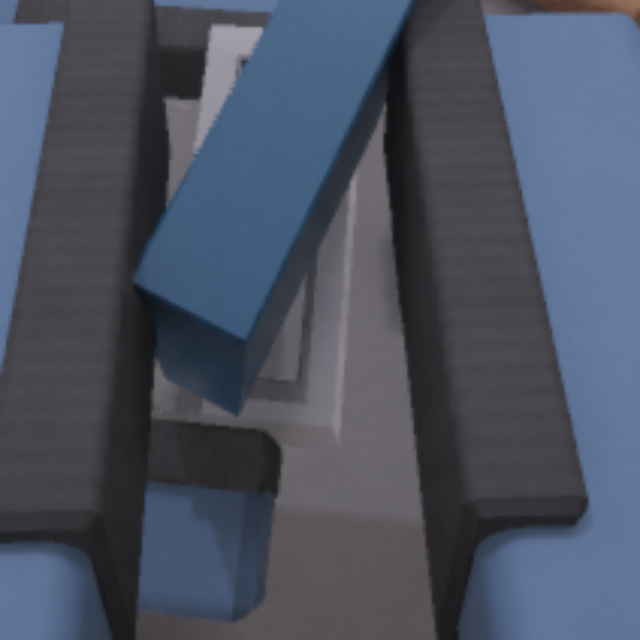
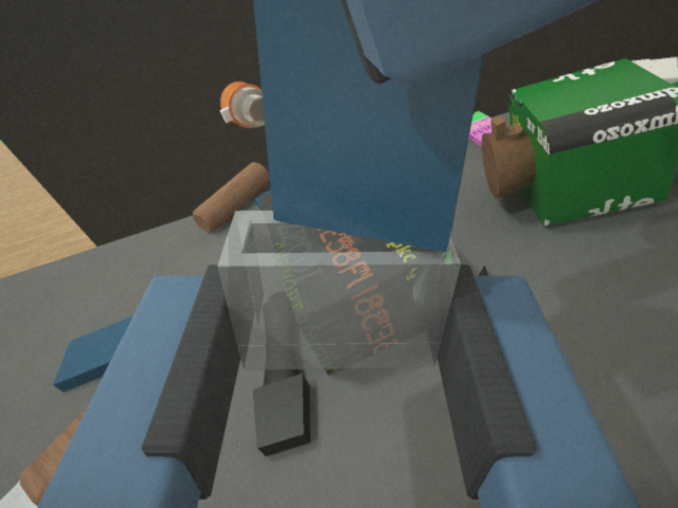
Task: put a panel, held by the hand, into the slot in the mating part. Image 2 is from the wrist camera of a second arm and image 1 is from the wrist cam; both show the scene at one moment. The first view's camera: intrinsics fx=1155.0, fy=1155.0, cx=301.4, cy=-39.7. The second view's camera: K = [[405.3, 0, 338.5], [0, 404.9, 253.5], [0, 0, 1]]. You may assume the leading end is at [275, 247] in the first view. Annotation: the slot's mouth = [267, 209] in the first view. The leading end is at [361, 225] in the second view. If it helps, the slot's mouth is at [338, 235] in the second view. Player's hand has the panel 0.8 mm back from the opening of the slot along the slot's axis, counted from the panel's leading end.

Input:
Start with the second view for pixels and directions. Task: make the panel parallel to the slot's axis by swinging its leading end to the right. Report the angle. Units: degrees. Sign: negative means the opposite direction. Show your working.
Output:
Leading end at [361, 225]
10 mm back along its center line: [363, 162]
If it were straight, that would be at [363, 165]
The difference has a component of 0.3 px to the right
At about 7.39 px/mm, that's 0.3 / 7.39 = 0.0 mm
Its back end leans asin(0.0 / 10) = 0° that way
So: 0
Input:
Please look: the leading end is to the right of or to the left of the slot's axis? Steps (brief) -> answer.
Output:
Leading end at [361, 225], slot at [338, 235]
Gap along the axis ≈ 0.8 mm
Pushed straight in, it lands at [361, 230]
Its miss has a component of 22.1 px to the right
Scale that way ≈ 6.66 px/mm
Offset = 22.1 / 6.66 = 3.3 mm
So: Right
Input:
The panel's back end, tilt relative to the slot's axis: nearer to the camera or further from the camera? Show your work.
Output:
If it were straight, the panel would be seen about 55° from end-on
It's seen about 61° from end-on
Its back end leans 61 - 55 = 6° further from the camera, so its leading end points nearer to the camera
So: Further
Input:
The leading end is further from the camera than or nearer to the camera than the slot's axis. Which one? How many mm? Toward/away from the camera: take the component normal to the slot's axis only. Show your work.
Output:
The second view: leading end at [361, 225], slot at [338, 235]
The first view: leading end at [275, 247], slot at [267, 209]
Let g be the gap along the axis, d the offset away from the second view's camera, and s the offset to the right in the second view
s ≈ 3.3 mm
In the second view it looks 1.4 mm out along the axis: 0.8 g + 0.6 d - 0.02 s = 1.4
In the first view it looks -0.2 mm across the axis (right is positive): 0.91 d - 0.41 s = -0.2
Solving: g = 0.9 mm, d = 1.3 mm
So: 1.3 mm further
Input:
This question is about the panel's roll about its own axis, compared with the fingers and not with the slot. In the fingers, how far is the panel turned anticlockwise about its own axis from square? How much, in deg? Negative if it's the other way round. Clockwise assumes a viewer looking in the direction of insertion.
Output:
-27
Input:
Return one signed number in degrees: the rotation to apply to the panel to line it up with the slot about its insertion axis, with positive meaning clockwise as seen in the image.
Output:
-21
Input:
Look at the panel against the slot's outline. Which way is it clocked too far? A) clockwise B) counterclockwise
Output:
A
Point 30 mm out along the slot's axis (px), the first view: [231, 80]
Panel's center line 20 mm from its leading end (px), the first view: [287, 183]
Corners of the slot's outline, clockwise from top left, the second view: [251, 221], [424, 219], [434, 249], [243, 251]
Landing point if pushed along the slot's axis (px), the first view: [276, 250]
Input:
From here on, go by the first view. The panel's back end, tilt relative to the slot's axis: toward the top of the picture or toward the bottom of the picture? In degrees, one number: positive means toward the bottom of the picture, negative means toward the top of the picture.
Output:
1
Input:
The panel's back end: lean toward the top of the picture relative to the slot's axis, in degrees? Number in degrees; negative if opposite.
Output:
-1
